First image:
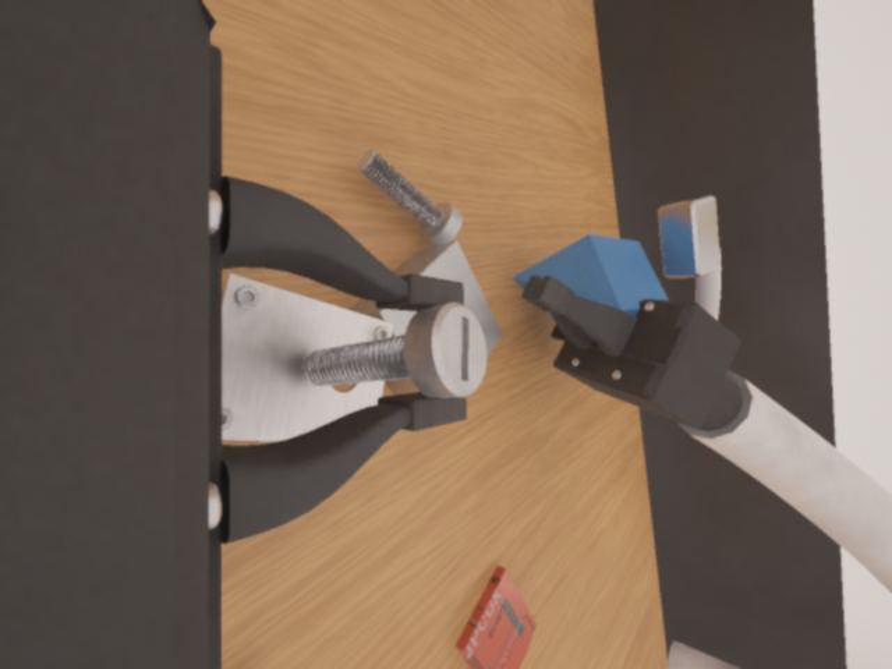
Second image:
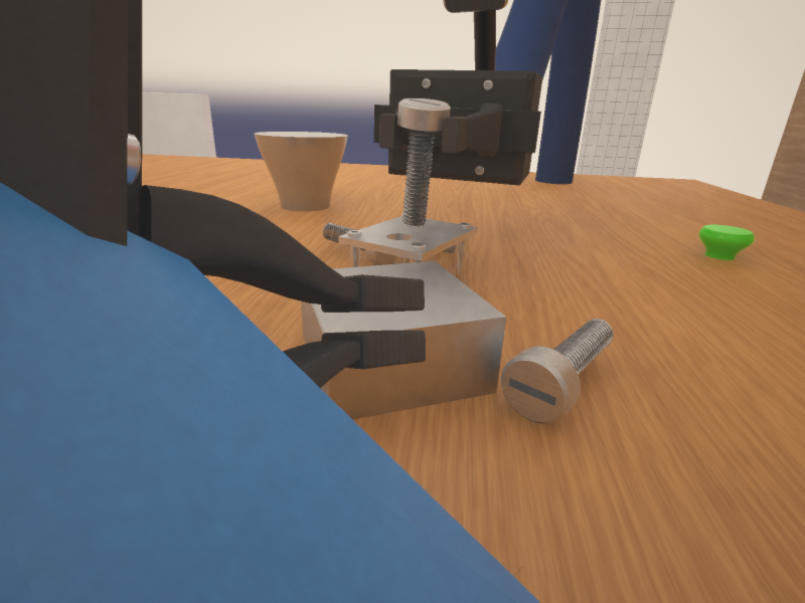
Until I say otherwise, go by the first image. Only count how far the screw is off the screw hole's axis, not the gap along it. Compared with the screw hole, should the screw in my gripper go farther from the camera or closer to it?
It should go farther from the camera.
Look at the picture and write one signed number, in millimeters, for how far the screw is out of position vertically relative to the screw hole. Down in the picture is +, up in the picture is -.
-1.6 mm
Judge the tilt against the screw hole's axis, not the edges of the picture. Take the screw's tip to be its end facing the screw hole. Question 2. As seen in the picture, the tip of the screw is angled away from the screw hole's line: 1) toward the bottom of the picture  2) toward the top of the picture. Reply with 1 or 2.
1
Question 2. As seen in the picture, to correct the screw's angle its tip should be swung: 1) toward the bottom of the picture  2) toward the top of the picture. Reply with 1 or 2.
2
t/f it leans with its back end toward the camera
false
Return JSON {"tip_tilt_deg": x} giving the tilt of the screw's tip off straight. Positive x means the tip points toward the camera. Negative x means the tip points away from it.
{"tip_tilt_deg": 8}
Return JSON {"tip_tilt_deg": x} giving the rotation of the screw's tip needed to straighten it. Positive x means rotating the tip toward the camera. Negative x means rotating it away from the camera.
{"tip_tilt_deg": -8}
